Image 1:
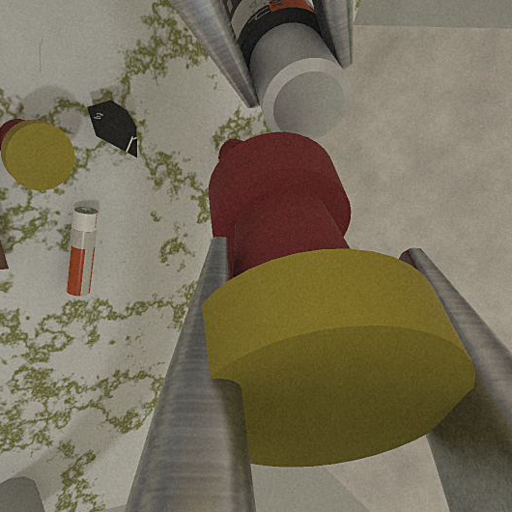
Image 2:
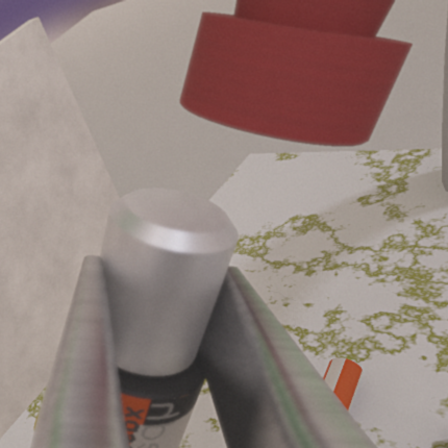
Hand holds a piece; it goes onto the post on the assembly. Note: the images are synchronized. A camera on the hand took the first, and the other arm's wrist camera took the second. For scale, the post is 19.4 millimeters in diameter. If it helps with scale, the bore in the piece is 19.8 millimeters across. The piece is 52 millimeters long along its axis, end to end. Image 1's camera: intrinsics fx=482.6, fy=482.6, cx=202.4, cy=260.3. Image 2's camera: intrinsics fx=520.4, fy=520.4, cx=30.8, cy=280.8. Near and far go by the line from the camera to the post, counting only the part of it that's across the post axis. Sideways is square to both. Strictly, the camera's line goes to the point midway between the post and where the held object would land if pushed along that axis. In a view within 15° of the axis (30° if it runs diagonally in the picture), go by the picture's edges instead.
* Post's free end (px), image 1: (308, 106)
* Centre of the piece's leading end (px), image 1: (271, 187)
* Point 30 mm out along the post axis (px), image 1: (346, 184)
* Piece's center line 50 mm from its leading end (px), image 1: (325, 400)
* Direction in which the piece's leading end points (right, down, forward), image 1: [-0.05, -0.71, 0.70]
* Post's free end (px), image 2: (176, 208)
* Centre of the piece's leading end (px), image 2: (269, 118)
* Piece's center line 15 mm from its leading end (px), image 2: (308, 7)
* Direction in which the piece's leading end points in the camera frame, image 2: [-0.12, 0.85, 0.51]
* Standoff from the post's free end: 1.26 cm
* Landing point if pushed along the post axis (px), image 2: (242, 195)
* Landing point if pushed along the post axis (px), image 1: (262, 157)

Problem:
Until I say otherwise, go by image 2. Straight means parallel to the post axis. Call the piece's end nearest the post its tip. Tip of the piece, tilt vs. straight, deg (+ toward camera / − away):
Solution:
2°

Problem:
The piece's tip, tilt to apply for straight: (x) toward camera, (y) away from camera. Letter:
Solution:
y

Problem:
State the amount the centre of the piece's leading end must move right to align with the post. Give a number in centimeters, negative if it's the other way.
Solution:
-0.89

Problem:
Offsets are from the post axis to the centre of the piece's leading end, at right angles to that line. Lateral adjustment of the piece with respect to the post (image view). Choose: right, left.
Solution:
Left

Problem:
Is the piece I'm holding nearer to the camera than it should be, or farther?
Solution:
It's farther than it should be.

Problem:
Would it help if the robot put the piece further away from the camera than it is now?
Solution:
No
